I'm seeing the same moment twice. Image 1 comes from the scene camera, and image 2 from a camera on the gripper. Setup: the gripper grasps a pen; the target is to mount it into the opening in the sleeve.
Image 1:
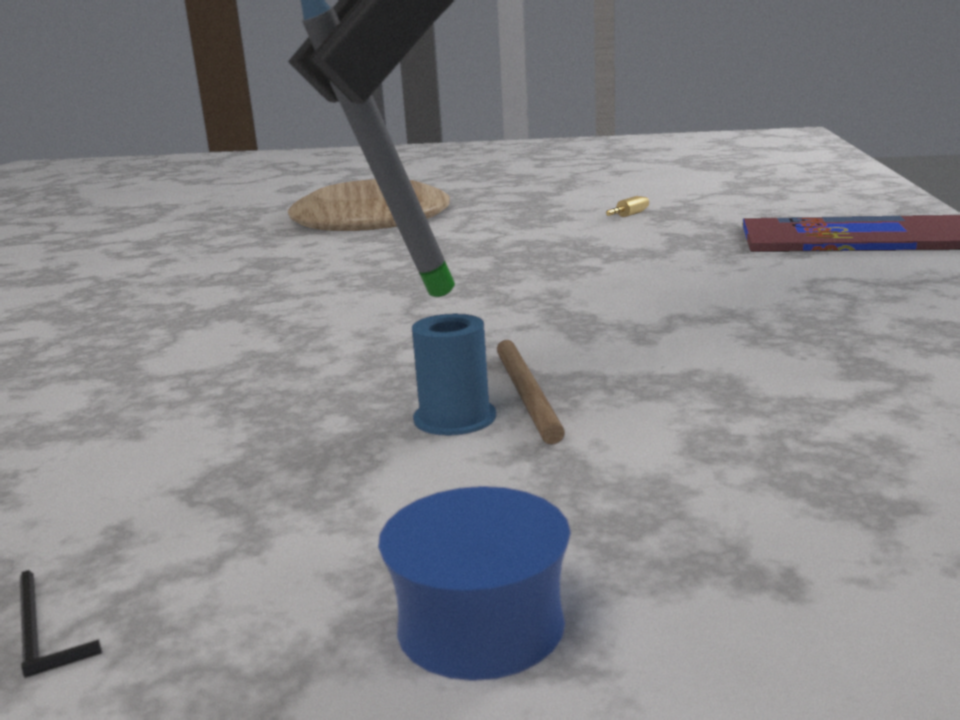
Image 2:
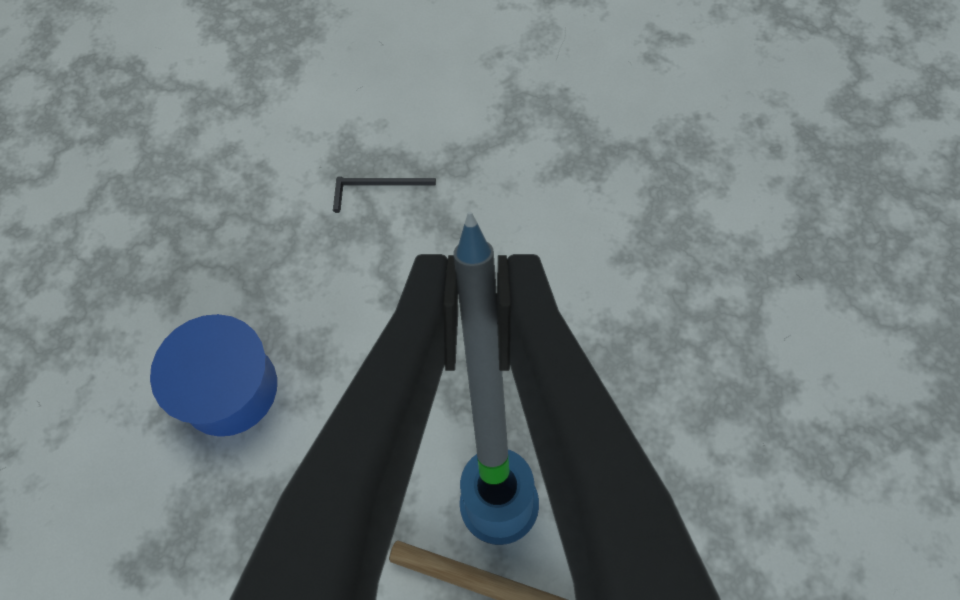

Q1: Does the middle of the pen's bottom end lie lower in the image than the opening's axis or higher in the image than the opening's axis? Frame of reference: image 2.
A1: Higher
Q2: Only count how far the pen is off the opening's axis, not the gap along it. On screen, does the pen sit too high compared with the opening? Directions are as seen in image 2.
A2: Yes
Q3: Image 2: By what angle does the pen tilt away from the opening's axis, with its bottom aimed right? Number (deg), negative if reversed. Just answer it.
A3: 1
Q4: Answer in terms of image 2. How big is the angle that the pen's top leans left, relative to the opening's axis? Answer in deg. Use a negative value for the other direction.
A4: 1
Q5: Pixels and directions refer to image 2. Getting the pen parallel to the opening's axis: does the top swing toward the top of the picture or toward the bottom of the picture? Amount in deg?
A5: Down, 21 degrees
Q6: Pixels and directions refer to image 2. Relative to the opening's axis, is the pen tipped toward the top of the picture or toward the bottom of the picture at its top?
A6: Up
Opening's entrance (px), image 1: (447, 324)
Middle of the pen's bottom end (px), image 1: (443, 291)
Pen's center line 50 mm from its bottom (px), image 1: (372, 134)
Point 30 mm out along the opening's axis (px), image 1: (440, 225)
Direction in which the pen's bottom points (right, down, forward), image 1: [0.35, 0.79, 0.50]
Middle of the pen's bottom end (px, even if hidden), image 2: (494, 472)
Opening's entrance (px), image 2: (497, 484)
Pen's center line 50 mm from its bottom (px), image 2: (483, 354)
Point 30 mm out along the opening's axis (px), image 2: (494, 459)
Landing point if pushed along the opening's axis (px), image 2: (495, 481)
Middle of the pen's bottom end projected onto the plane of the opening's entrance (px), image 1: (445, 325)
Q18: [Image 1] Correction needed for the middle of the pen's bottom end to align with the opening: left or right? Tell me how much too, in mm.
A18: Right, 0.6 mm
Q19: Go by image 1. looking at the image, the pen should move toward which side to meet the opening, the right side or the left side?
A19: the right side
